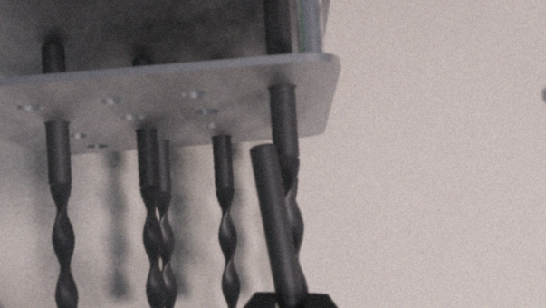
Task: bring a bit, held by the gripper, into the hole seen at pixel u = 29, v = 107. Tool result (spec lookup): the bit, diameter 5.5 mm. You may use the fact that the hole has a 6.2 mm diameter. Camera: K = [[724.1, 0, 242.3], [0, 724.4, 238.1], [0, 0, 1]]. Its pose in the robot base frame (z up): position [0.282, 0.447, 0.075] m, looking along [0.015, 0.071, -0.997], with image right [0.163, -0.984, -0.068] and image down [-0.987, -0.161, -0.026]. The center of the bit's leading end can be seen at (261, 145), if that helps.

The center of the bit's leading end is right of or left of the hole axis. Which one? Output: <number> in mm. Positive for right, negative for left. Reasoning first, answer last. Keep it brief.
Leading end at (261, 145), hole at (29, 107)
Gap along the axis ≈ 12.7 mm
Pushed straight in, it lands at (257, 83)
Its miss has a component of 229.1 px right
Scale that way ≈ 4.84 px/mm
Offset = 229.1 / 4.84 = 47.3 mm
Final answer: 47.3
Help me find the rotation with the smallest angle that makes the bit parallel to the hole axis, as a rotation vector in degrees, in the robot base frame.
[0, 0, -7]
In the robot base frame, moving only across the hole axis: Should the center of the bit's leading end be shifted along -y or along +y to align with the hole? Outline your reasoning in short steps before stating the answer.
Move right ≈ -47.3 mm, along [0.22, -0.96, -0.19]
Move farther from the camera ≈ 14.7 mm, along [-0.04, 0.19, -0.98]
y: -47.3 × -0.96 + 14.7 × 0.19 = 48.2 mm
Final answer: +y
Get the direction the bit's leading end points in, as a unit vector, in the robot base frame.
[0.94, 0.34, 0.00]
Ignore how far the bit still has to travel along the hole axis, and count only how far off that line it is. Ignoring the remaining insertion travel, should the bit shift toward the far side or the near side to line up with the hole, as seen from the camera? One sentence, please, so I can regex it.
It should shift toward the far side.
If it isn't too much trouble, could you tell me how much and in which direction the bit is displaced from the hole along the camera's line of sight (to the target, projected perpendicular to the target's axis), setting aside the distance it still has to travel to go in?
14.7 mm toward the camera
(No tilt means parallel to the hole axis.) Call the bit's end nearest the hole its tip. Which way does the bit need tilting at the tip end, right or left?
Right
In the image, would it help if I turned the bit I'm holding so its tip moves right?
Yes
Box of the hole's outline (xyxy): [14, 104, 44, 110]
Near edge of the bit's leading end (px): (263, 143)
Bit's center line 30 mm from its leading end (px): (288, 292)
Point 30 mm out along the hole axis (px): (37, 247)
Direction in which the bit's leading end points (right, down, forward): [-0.18, -0.98, 0.03]
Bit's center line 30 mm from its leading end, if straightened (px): (271, 294)
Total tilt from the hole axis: 7 degrees
